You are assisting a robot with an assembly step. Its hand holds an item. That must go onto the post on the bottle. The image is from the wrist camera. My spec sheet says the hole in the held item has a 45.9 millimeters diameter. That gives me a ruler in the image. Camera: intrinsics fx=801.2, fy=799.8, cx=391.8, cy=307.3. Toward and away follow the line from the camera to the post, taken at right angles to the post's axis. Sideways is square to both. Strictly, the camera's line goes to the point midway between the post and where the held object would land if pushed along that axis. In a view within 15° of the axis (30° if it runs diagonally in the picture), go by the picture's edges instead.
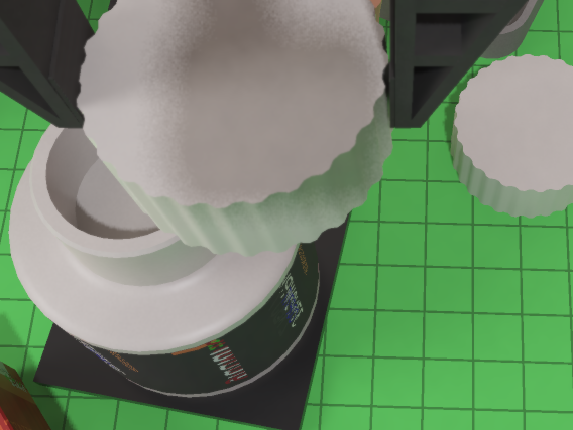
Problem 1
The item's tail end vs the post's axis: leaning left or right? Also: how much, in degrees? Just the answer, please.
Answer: 3.2° left
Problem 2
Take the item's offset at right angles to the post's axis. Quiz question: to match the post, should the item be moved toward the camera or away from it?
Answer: Away from it
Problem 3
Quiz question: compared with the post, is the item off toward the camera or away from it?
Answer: Toward it
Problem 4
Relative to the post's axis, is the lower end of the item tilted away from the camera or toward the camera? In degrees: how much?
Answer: 2.3° toward
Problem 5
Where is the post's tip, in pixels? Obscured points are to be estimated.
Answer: (127, 165)
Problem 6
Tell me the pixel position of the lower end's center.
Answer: (256, 128)
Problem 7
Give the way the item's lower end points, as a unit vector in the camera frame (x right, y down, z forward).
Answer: [0.07, 0.33, 0.94]
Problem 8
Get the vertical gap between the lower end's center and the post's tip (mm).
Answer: 34.1
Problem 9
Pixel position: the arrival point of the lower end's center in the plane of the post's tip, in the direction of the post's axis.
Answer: (281, 211)
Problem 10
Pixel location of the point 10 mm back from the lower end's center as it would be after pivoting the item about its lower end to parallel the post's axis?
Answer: (247, 96)
